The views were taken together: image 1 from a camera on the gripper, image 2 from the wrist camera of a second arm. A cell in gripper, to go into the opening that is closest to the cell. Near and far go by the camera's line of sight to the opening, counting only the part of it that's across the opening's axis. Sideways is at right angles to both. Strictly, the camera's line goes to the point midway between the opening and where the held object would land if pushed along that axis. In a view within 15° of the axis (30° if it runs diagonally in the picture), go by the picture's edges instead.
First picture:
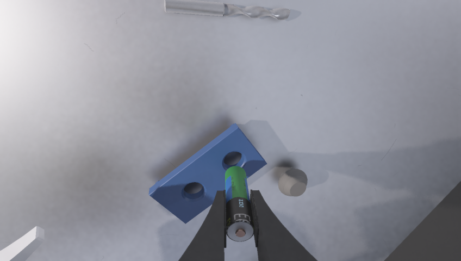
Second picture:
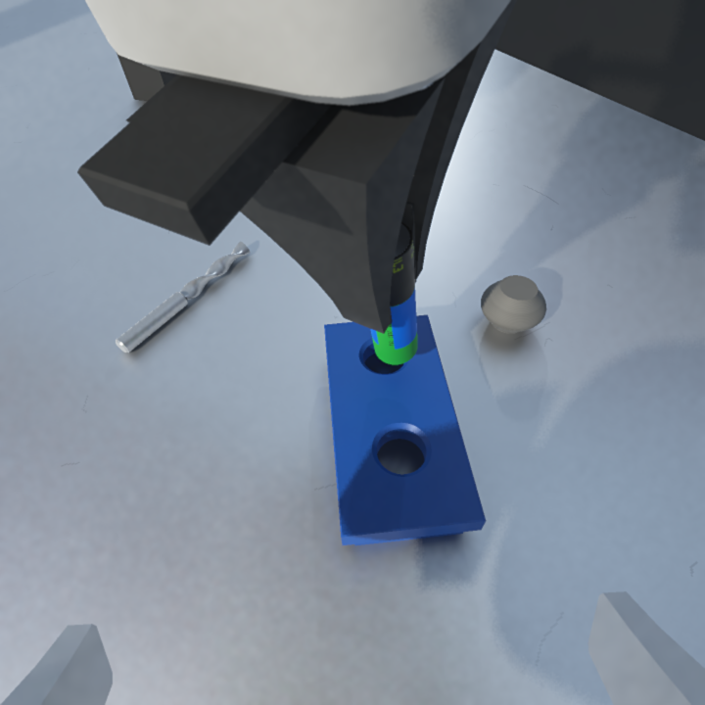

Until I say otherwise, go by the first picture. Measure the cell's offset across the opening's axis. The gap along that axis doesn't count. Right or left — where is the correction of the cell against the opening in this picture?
Right

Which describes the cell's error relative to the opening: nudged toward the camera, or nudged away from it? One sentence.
It's nudged away from the camera.

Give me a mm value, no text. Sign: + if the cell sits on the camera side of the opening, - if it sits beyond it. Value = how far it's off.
-4

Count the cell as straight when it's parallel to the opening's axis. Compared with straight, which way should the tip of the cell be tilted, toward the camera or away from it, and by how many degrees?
Toward the camera, 5°

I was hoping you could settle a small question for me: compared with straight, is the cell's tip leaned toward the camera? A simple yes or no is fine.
No

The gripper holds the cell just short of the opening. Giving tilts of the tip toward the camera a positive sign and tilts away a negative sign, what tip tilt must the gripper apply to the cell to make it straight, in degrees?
+5°

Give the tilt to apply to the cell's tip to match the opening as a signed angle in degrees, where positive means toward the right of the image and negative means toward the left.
-10°

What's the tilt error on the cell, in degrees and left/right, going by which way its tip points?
10° right
